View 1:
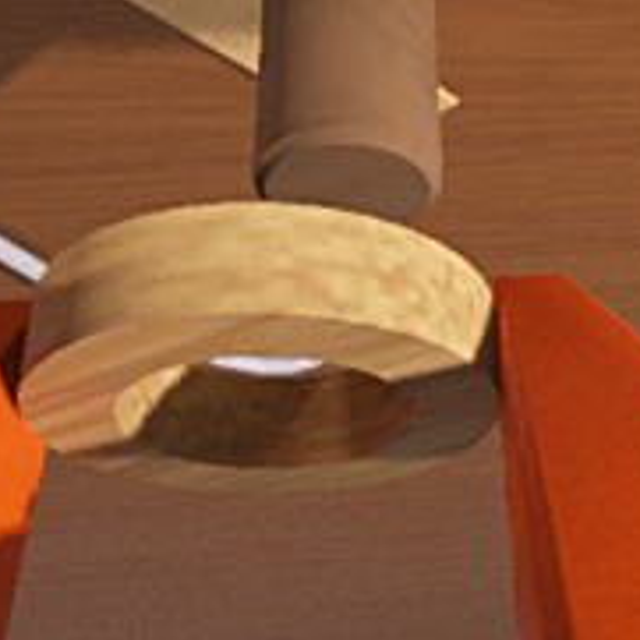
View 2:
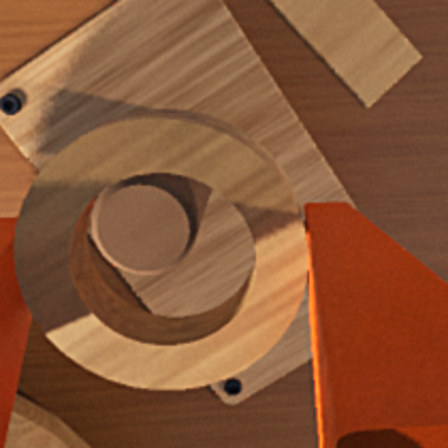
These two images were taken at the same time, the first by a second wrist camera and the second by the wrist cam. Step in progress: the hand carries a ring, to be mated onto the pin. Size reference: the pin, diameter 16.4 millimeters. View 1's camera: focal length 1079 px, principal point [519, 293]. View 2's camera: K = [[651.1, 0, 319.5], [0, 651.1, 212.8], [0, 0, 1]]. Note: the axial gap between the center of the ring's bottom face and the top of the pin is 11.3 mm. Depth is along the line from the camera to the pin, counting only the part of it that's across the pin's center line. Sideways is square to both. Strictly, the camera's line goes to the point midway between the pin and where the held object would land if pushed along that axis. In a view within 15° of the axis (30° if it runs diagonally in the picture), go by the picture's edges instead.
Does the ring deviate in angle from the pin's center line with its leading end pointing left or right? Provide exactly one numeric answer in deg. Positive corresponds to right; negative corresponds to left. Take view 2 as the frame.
0
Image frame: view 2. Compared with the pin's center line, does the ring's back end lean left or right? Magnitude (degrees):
0°
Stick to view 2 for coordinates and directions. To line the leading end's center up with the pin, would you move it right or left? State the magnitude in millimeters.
left, 4.6 mm
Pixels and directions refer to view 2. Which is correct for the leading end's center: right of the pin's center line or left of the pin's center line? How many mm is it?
right, 4.6 mm
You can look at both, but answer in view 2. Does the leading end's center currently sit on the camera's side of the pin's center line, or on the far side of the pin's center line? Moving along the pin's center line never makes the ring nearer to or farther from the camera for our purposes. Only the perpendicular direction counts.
camera's side
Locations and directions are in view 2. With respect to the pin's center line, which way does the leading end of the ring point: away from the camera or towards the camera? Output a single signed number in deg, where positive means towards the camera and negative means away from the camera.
0
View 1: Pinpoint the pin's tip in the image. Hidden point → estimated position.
[348, 192]
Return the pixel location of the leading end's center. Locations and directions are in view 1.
[273, 321]
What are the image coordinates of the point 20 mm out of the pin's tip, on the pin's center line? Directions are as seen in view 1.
[348, 406]
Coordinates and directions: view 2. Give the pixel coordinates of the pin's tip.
[143, 229]
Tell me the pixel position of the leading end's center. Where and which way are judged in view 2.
[173, 240]
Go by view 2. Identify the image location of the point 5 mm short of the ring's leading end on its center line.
[168, 252]
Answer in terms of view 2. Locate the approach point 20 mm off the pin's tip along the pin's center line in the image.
[114, 278]
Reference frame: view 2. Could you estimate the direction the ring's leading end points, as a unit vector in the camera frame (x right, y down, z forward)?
[-0.08, -0.29, 0.95]
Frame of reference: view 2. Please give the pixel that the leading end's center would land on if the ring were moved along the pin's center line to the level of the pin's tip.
[183, 216]
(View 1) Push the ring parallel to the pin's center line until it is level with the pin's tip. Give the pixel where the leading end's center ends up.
[278, 206]
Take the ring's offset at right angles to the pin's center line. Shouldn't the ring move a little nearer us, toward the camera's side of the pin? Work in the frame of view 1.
Yes
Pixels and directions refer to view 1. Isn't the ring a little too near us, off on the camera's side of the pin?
No
